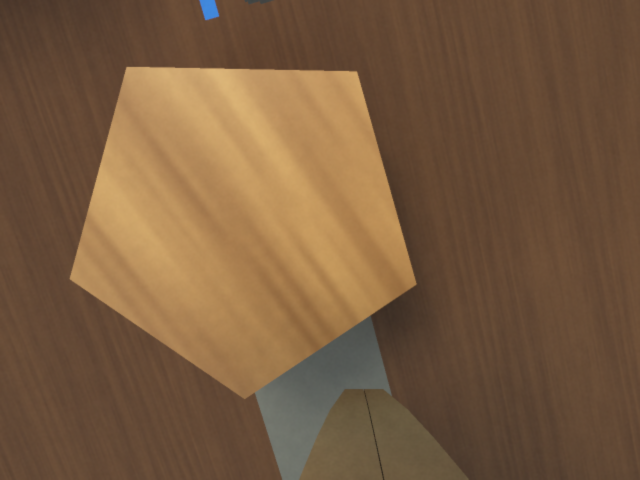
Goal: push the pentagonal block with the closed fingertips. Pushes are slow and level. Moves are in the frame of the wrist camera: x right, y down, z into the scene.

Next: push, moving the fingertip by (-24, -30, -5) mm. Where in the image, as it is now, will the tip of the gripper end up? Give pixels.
(249, 258)

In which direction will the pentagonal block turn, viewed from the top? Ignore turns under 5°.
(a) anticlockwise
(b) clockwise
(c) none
b

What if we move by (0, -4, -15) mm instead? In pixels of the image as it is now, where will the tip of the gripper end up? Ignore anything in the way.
(370, 403)

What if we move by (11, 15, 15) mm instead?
(402, 435)
